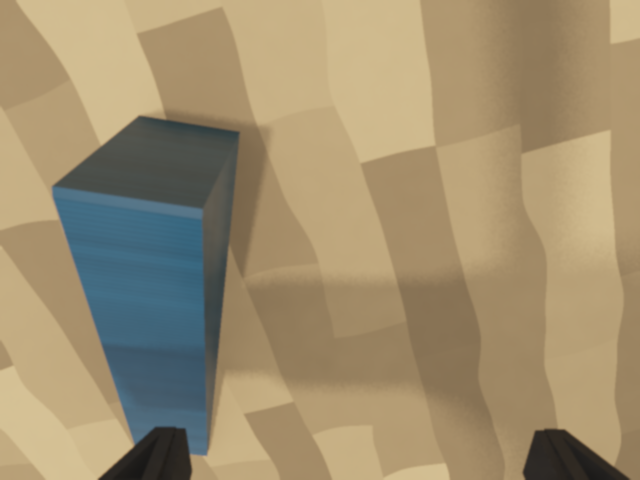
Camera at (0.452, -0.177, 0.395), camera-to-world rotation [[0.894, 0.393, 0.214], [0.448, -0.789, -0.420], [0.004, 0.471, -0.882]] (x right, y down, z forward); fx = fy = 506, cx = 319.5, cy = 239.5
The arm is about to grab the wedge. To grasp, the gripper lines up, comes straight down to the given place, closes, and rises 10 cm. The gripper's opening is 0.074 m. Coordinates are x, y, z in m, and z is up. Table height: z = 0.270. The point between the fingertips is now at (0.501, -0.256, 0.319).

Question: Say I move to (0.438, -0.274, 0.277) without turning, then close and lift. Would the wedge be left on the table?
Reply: No

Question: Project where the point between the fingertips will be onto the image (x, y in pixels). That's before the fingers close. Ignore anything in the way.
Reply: (121, 296)

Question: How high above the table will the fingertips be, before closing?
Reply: 0.007 m
